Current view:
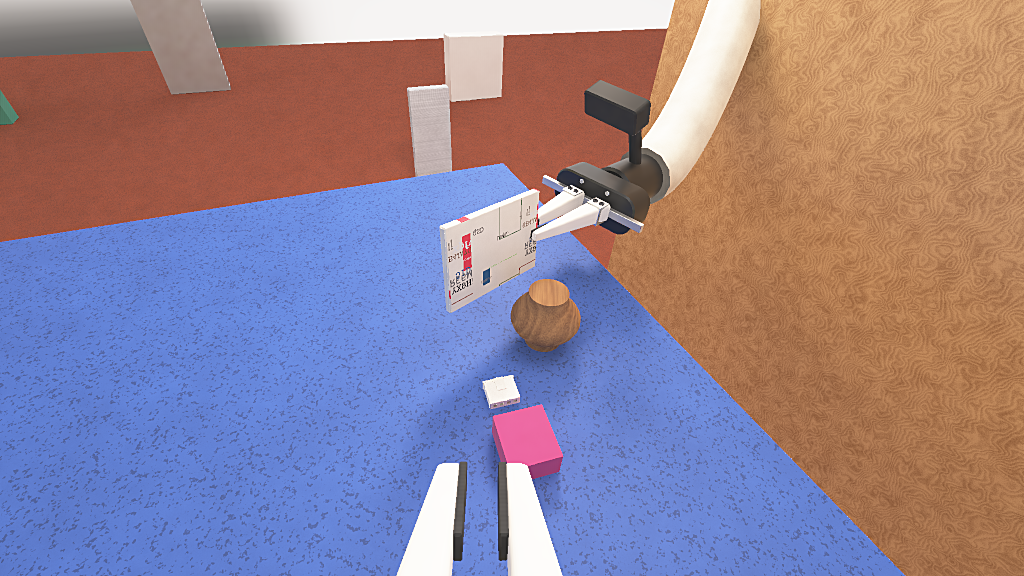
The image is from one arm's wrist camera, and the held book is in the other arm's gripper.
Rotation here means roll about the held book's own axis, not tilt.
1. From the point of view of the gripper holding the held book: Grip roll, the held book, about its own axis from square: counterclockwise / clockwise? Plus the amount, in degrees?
7 degrees clockwise
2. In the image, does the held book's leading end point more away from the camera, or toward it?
toward
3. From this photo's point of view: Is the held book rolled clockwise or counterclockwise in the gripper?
counterclockwise
